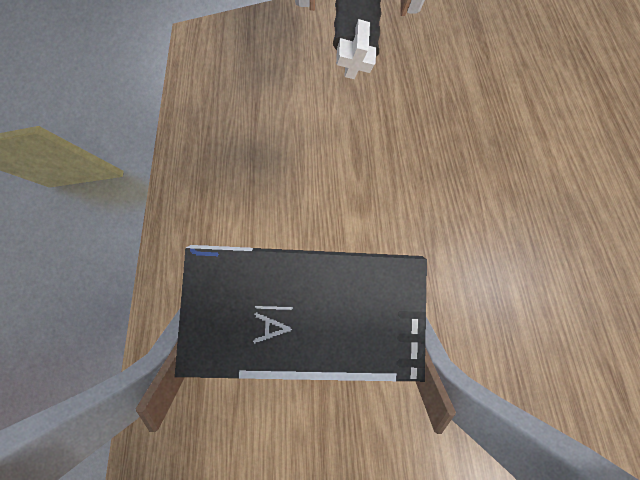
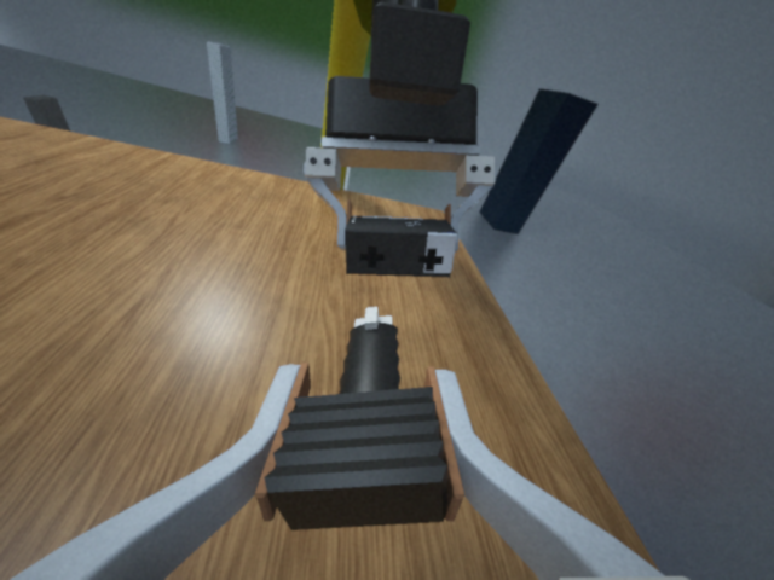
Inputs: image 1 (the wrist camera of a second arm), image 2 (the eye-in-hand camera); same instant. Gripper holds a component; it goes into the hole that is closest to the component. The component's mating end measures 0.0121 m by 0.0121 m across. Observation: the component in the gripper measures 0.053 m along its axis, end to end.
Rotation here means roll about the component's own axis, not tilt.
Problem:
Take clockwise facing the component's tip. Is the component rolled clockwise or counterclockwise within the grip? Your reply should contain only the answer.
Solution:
clockwise
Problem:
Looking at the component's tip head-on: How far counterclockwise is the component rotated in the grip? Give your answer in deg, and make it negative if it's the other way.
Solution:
-11
